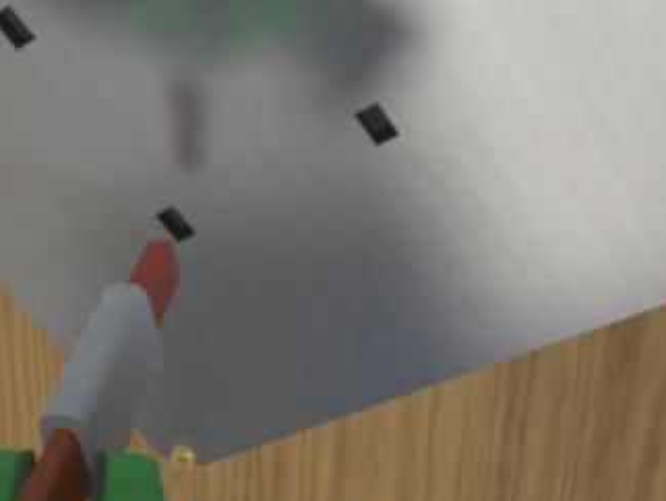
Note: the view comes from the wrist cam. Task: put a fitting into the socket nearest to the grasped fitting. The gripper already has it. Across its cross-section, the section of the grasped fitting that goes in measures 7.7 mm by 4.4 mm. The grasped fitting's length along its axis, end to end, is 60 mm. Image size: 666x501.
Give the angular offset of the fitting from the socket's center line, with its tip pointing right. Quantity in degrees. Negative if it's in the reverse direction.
8

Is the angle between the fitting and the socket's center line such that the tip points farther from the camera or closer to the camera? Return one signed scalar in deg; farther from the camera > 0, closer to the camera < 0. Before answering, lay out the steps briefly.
If it were straight, the fitting would be seen about 42° from end-on
It's seen about 39° from end-on
Its tail end leans 42 - 39 = 3° closer to the camera, so its tip points farther from the camera
Answer: 3

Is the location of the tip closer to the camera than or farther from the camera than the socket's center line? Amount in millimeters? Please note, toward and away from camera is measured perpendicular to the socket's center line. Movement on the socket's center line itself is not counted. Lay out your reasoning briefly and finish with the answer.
Tip at [165, 257], socket at [175, 224]
Gap along the axis ≈ 16.3 mm
Pushed straight in, it lands at [177, 203]
Its miss has a component of 21.4 px closer to the camera
Scale that way ≈ 3.91 px/mm
Offset = 21.4 / 3.91 = 5.5 mm
Answer: 5.5 mm closer

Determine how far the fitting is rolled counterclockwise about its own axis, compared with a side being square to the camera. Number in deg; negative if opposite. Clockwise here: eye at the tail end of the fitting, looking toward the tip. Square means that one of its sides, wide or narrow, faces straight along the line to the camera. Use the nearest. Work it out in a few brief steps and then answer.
Across its tip, its midline runs from [153, 258] to [176, 256]
Square to the camera, that would run from [154, 252] to [175, 262]
So it's rolled about 35° counterclockwise
Answer: 35

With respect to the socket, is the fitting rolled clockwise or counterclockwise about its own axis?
clockwise

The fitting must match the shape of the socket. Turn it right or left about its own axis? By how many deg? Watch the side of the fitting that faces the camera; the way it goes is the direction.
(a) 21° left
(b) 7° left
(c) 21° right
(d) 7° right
a
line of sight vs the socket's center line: 40°
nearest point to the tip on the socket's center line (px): [163, 280]
